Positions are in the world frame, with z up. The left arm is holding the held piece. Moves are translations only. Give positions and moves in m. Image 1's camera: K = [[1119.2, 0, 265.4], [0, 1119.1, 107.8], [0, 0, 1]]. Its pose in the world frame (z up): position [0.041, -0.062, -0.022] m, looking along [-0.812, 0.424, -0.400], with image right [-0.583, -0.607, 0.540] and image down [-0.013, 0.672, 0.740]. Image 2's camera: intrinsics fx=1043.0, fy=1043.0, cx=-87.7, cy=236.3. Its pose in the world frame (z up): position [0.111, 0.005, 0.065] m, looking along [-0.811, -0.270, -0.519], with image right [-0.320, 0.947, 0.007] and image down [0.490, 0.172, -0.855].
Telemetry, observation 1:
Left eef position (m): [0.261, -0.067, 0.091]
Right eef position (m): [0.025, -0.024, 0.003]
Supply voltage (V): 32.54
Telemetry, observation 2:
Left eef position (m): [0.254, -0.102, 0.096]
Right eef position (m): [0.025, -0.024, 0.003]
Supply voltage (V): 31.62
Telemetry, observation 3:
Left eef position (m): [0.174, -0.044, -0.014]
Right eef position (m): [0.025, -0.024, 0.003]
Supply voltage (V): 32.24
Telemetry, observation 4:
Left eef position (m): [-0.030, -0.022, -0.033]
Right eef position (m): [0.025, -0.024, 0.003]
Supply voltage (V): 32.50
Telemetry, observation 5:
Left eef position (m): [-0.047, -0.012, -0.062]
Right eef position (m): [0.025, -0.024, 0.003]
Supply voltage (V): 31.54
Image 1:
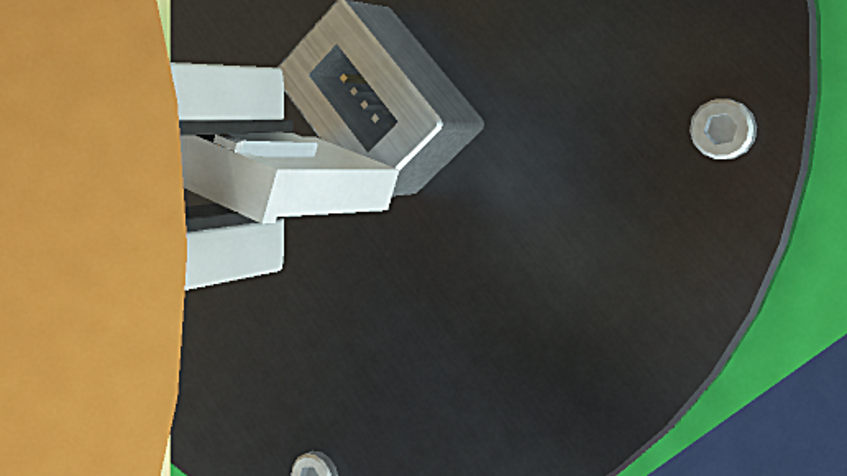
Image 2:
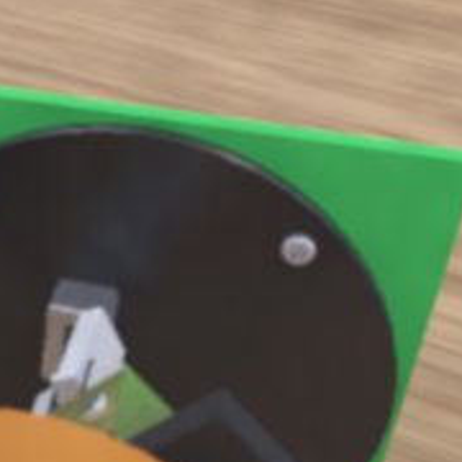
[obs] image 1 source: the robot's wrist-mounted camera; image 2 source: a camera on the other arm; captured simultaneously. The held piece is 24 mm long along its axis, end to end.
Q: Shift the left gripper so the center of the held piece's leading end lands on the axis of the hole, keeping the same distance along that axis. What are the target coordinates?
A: [-0.047, -0.017, -0.068]
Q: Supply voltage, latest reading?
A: 31.54 V
